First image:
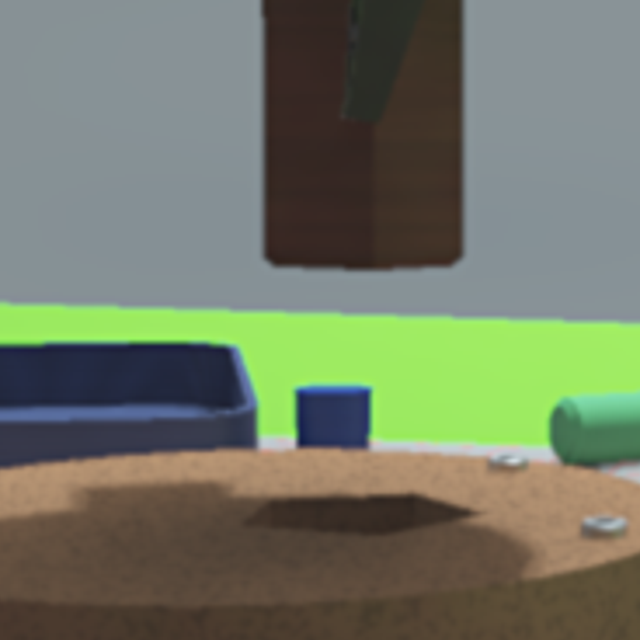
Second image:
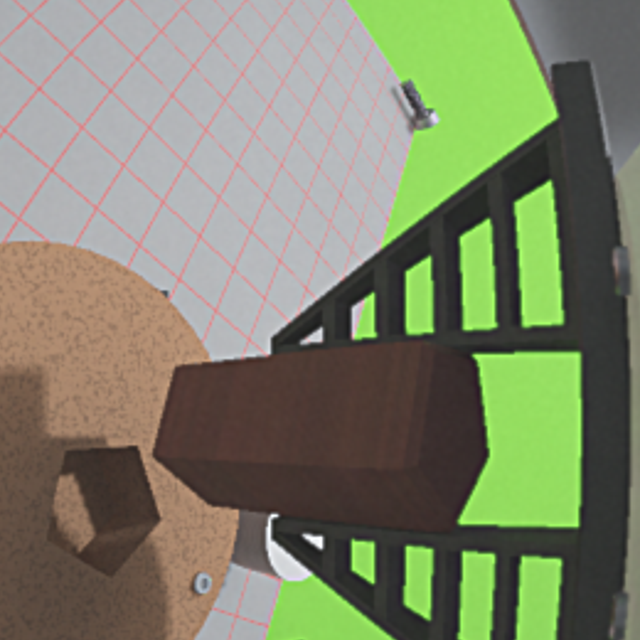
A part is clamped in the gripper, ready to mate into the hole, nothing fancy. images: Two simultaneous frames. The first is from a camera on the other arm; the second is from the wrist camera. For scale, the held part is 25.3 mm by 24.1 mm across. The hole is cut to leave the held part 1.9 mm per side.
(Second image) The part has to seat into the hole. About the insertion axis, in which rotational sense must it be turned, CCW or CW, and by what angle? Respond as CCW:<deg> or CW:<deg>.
CCW:2
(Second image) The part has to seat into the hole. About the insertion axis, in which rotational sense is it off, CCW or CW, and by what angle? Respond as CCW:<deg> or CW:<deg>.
CW:2
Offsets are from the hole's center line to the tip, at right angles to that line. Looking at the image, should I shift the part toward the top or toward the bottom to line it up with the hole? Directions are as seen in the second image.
Shift it toward the bottom of the image.
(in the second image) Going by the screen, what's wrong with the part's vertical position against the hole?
It's high
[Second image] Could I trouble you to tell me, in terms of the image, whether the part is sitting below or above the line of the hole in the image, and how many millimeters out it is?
Above, 16.5 mm
